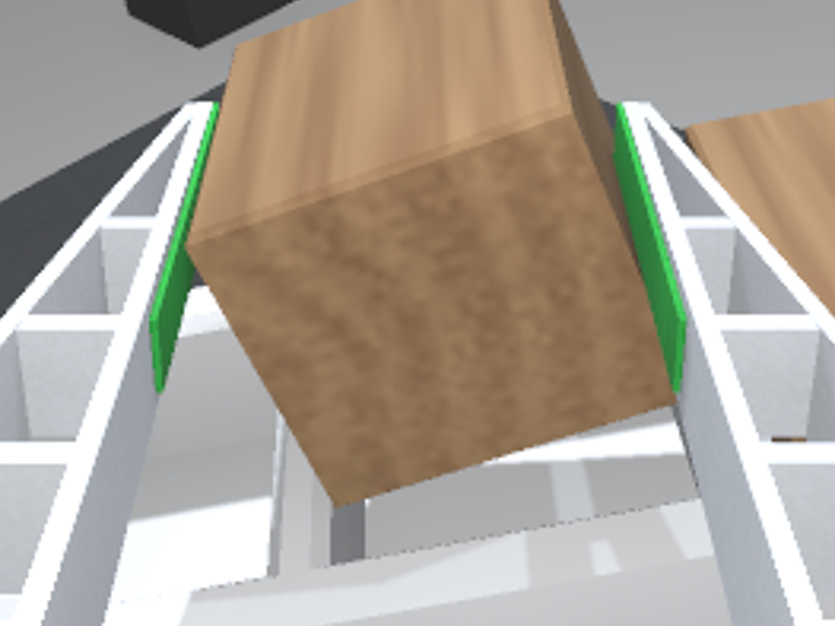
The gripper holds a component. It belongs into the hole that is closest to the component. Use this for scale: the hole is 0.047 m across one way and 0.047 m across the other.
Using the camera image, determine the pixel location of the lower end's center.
(500,331)

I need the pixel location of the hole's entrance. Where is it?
(501,377)

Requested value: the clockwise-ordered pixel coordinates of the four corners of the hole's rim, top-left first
(331,297), (639,240), (722,480), (326,552)

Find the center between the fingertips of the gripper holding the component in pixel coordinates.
(418,133)

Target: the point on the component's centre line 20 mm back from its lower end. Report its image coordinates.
(445,216)

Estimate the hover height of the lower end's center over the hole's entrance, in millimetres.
4.8

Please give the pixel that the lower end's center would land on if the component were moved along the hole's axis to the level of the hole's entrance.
(505,359)

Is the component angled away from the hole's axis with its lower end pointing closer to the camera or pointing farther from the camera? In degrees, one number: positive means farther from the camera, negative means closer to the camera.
0

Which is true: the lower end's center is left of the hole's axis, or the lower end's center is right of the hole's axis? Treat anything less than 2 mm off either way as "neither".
neither

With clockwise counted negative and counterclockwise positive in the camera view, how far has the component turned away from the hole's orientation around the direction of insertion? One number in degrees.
-3°

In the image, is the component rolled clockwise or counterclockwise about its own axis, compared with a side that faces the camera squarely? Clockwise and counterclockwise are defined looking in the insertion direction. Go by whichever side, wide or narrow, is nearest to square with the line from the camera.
Clockwise

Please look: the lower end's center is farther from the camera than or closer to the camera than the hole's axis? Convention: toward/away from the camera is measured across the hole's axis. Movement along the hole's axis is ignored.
Farther
